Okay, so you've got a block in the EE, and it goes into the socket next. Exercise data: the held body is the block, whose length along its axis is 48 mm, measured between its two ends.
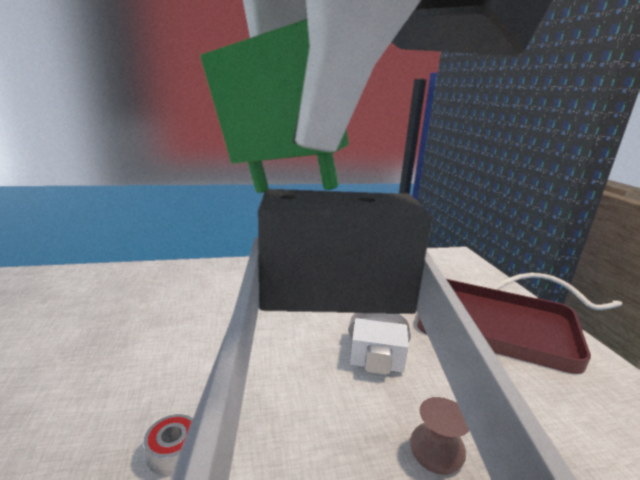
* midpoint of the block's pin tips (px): (294, 190)
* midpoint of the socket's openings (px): (327, 198)
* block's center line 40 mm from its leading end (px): (266, 65)
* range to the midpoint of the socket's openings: 14.1 cm
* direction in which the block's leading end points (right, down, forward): [0.20, 0.90, 0.39]
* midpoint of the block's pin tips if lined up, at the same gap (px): (328, 188)
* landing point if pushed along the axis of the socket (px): (294, 200)
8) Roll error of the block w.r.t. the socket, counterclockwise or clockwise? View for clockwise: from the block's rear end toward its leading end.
clockwise
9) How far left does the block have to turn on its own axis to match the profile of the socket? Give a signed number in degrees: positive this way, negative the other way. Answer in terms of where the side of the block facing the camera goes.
-32.4
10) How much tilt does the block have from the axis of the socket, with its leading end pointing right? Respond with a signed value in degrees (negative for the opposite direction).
14.1
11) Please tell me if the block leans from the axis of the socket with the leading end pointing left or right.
right
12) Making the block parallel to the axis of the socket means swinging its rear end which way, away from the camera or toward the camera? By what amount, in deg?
away, 0.5°
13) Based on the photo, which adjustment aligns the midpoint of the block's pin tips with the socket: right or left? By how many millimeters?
right, 12 mm
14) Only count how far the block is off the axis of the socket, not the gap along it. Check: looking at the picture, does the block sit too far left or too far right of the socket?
Too far left
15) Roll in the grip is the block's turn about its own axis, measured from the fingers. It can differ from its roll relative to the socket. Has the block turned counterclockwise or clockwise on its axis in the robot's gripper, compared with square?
counterclockwise
